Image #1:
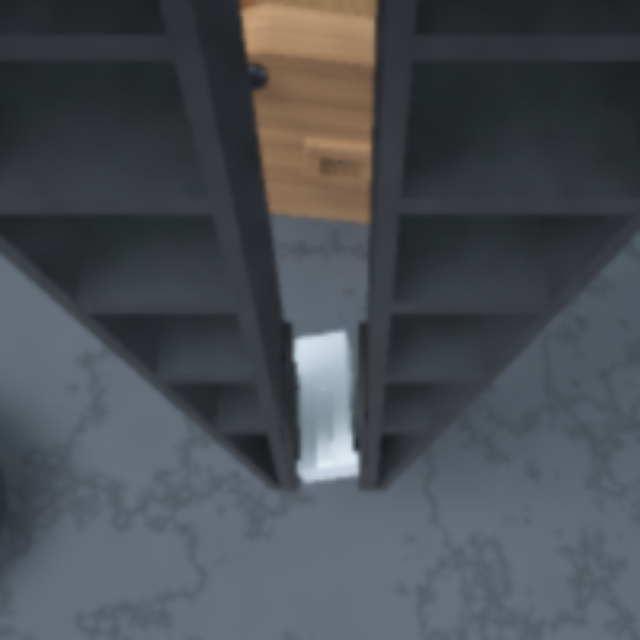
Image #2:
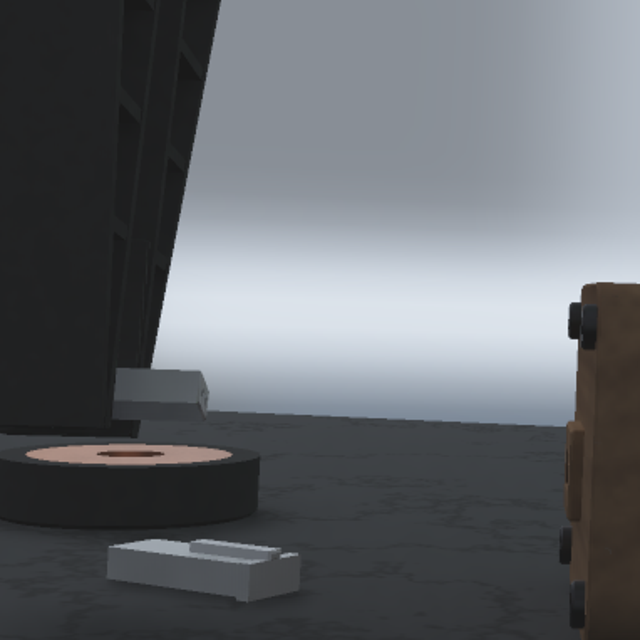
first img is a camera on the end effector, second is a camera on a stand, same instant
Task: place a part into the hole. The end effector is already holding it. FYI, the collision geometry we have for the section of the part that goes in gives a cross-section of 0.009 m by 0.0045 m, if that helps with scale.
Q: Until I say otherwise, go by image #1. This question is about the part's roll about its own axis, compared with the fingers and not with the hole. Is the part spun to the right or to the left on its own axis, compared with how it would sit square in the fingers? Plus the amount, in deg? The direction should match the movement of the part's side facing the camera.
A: Left, 11.7°
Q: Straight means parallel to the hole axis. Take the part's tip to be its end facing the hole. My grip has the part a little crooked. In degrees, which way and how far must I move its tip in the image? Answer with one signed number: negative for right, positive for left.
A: -2.8°
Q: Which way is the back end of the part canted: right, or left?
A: It's canted right.
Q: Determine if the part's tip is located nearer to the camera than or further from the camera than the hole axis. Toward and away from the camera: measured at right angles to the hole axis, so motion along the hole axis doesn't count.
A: Nearer
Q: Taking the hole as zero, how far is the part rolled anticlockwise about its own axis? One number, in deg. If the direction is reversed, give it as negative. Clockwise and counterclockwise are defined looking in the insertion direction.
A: 20.7
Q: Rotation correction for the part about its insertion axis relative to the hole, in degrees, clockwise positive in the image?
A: +20.7
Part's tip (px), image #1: (322, 340)
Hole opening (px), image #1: (340, 168)
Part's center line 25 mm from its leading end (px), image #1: (330, 464)
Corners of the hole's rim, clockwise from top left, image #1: (320, 158), (363, 162), (359, 178), (318, 174)
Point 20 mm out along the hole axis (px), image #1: (341, 242)
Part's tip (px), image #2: (204, 396)
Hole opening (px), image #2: (566, 469)
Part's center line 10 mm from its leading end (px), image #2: (127, 394)
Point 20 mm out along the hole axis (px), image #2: (418, 465)
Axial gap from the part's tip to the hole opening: 0.050 m
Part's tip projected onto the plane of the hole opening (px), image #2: (568, 406)
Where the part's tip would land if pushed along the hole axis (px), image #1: (322, 137)
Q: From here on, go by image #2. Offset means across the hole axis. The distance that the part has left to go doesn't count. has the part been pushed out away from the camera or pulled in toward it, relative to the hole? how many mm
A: pushed out away from the camera, 4 mm
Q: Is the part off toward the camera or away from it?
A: away
